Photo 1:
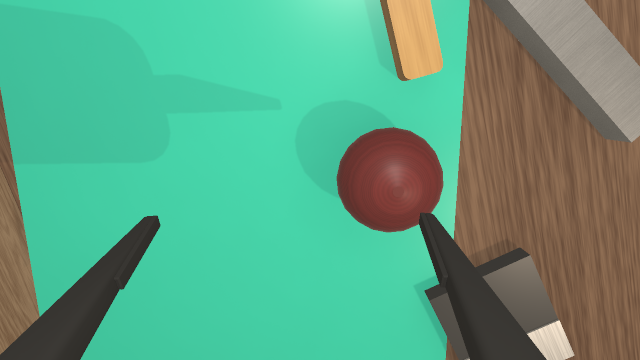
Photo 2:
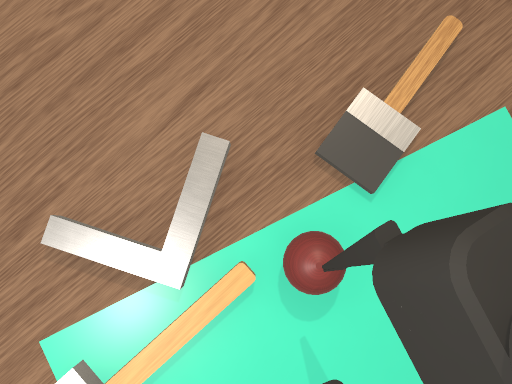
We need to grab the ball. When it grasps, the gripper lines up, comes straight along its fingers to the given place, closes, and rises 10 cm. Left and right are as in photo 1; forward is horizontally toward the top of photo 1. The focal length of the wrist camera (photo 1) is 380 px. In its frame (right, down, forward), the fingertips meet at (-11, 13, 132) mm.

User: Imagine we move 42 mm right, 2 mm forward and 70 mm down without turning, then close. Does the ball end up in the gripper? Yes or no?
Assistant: Yes

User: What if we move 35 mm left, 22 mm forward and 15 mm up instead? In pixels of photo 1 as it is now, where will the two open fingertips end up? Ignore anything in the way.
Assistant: (15, 165) and (315, 161)
